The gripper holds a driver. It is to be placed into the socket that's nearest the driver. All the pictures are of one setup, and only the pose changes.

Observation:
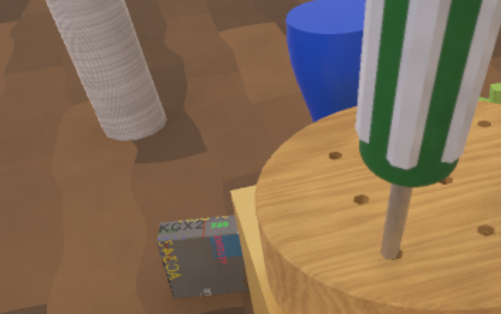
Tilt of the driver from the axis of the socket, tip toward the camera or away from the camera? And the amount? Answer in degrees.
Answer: 16° away
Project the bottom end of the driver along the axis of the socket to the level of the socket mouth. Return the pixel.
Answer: [389, 260]

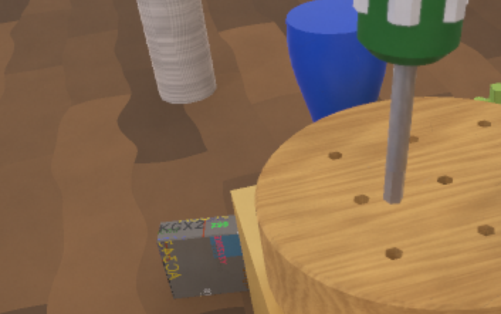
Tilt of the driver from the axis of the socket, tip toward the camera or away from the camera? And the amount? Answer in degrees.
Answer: 1° toward
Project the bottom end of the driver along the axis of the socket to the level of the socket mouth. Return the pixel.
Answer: [392, 260]

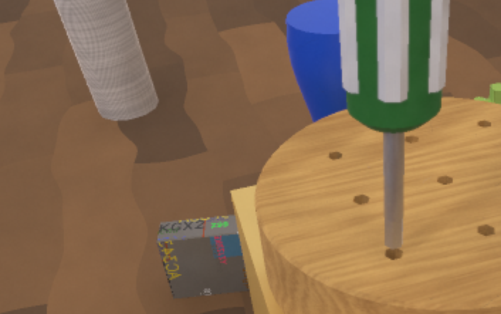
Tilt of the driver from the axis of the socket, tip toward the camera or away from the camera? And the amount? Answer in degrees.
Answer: 0°
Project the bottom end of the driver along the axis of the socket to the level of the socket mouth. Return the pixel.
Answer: [393, 253]

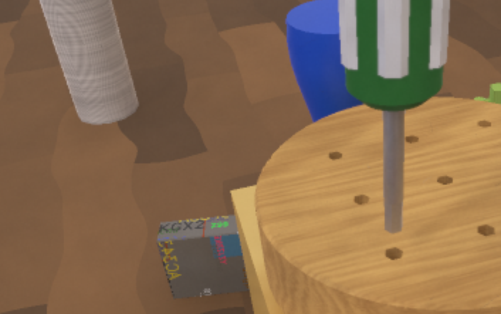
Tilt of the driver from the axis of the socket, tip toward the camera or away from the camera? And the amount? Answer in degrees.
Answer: 0°
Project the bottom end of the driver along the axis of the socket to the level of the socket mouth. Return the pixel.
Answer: [393, 253]

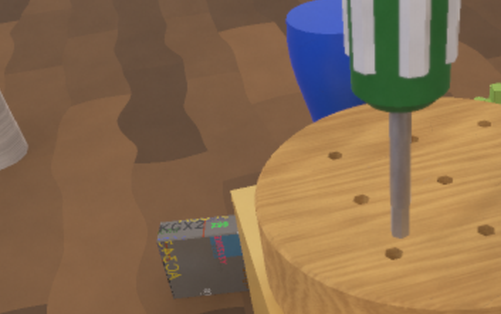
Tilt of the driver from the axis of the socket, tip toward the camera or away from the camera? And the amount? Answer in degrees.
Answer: 1° toward
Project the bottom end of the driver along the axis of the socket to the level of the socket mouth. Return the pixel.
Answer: [400, 262]

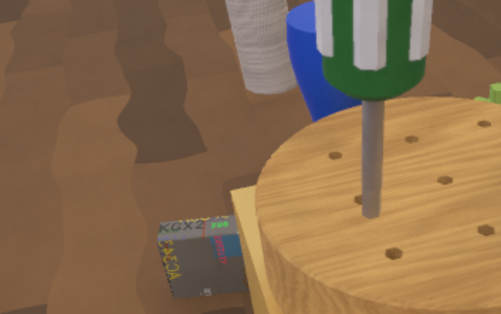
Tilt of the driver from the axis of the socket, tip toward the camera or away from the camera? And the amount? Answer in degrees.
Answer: 6° away
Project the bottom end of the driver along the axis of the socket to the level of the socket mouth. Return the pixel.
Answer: [372, 258]

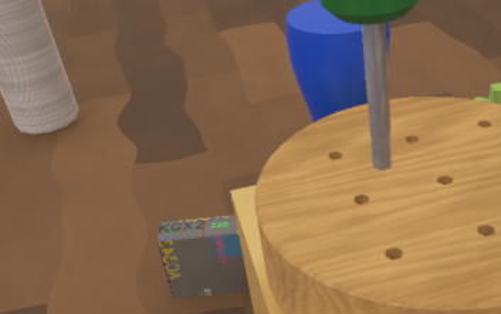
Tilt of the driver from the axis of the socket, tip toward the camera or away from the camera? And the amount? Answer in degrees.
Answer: 0°
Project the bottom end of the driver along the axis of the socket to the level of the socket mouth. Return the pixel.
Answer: [383, 251]

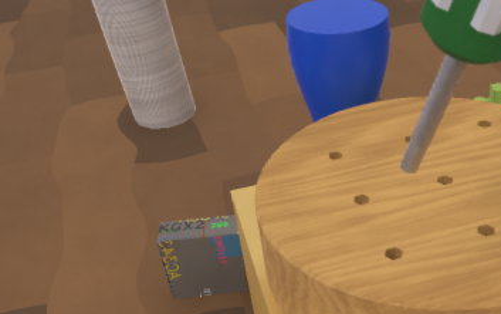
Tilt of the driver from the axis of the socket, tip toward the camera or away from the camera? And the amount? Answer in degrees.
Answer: 11° away
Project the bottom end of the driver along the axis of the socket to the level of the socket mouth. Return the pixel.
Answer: [407, 239]
